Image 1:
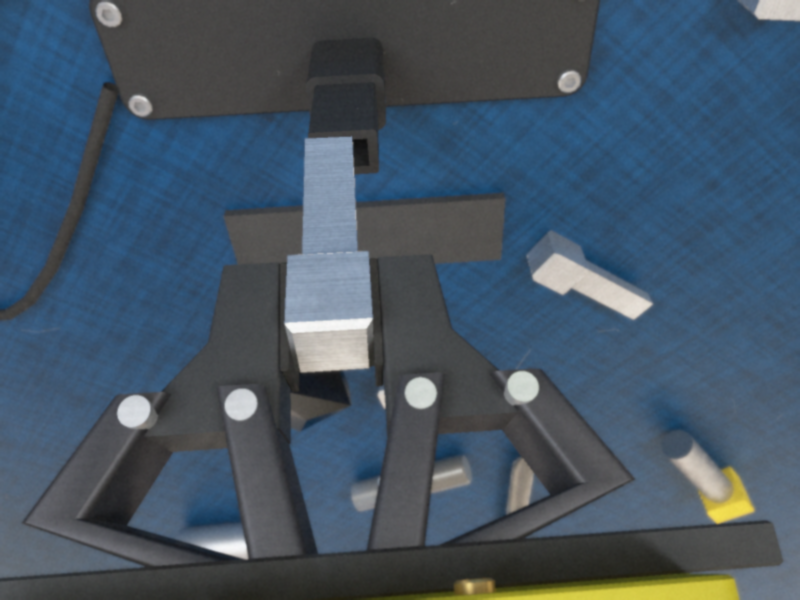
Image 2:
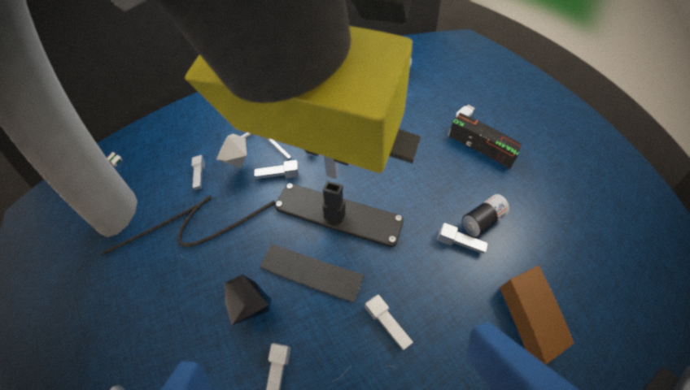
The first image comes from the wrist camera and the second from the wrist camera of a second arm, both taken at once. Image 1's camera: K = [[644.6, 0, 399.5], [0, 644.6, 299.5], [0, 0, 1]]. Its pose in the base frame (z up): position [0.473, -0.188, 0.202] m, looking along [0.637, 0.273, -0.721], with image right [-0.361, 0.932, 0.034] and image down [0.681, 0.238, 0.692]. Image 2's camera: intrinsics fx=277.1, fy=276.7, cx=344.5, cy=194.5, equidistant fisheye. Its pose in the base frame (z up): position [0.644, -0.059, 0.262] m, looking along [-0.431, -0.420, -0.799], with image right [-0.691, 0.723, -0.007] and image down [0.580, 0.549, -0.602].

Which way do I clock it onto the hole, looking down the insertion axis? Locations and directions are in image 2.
Counterclockwise
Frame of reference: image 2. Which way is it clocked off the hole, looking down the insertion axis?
Clockwise
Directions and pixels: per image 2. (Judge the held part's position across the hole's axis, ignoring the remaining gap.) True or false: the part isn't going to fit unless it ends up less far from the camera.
True
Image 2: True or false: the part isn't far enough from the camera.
False
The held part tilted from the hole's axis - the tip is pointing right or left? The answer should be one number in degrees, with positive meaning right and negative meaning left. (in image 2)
1
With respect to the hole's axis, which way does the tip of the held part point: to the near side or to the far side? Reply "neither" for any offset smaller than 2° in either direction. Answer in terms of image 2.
far side
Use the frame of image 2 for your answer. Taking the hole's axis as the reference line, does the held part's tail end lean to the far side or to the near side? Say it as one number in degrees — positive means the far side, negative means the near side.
-8
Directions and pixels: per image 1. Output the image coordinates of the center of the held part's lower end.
x=329, y=148
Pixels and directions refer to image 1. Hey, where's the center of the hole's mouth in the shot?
x=344, y=153
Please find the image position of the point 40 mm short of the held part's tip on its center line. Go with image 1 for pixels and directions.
x=331, y=301
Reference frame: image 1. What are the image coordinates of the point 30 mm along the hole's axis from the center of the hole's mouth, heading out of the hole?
x=339, y=238
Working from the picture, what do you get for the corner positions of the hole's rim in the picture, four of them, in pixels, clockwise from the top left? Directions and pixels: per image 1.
x=318, y=141, x=367, y=138, x=369, y=165, x=322, y=168
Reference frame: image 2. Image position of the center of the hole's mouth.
x=332, y=187
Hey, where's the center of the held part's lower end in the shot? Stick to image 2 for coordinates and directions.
x=332, y=175
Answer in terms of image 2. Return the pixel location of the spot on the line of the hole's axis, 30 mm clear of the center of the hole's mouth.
x=331, y=163
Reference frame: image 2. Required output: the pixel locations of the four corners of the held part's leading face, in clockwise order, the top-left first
x=329, y=171, x=339, y=174, x=336, y=179, x=326, y=176
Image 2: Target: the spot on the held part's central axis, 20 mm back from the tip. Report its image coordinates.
x=331, y=161
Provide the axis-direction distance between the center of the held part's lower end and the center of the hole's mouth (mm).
8.0 mm
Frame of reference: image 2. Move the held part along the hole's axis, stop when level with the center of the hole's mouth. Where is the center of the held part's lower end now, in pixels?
x=333, y=181
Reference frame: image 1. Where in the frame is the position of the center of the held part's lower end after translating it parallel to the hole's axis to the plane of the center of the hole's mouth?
x=331, y=128
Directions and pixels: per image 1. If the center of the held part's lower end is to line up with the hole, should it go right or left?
right
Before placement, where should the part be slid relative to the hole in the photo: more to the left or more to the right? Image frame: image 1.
It should be slid more to the right.
